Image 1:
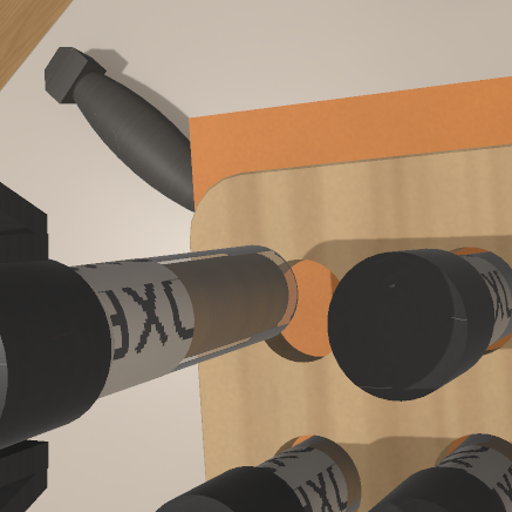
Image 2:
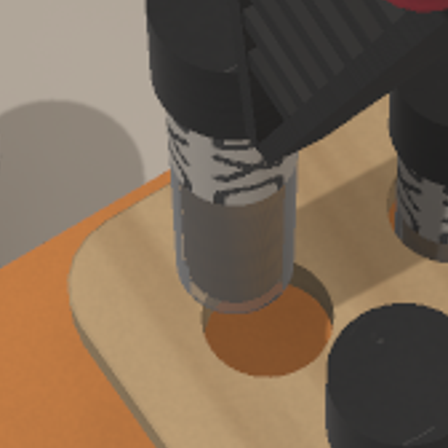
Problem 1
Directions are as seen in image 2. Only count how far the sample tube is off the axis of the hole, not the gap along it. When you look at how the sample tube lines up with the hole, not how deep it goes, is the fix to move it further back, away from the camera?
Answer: No
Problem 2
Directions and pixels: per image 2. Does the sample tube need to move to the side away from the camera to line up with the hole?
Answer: No
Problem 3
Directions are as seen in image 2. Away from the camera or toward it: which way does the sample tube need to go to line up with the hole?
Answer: toward
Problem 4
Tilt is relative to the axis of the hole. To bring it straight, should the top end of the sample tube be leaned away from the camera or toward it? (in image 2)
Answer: Lean it 1.6 degrees away from the camera.
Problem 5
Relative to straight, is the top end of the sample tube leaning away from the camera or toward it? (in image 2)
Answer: It leans 1.6 degrees toward the camera.
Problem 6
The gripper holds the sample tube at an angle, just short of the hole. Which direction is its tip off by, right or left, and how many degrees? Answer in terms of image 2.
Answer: Left, 1.6 degrees
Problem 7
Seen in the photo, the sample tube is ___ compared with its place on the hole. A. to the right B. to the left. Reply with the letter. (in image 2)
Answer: B
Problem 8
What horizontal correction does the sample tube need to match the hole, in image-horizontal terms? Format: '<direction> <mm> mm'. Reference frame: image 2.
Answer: right 3 mm
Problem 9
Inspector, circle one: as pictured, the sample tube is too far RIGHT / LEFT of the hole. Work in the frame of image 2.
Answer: Left
